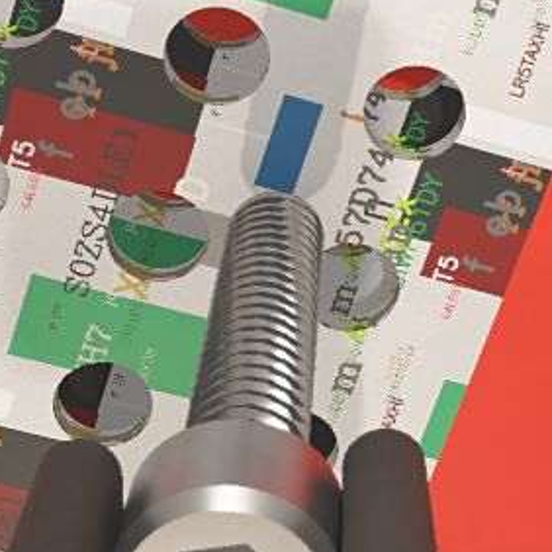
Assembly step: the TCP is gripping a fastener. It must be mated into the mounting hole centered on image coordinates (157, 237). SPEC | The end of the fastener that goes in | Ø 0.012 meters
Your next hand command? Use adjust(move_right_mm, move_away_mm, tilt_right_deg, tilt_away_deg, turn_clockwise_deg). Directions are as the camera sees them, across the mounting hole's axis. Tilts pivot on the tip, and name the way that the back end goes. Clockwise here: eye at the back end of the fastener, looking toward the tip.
adjust(-14.2, 4.7, 3, -1, 0)
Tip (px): (276, 233)
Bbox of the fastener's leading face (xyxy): [228, 190, 323, 275]
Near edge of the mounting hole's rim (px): (163, 191)
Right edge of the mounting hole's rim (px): (208, 242)
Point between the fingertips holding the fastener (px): (234, 504)
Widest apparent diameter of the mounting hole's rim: 103 px
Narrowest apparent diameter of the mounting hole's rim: 91 px
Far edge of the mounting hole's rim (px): (151, 281)
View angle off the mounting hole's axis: 31°
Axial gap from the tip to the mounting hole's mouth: 3.9 mm
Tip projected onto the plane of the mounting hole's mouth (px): (277, 216)
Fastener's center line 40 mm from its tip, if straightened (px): (262, 472)
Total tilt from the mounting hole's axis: 3°
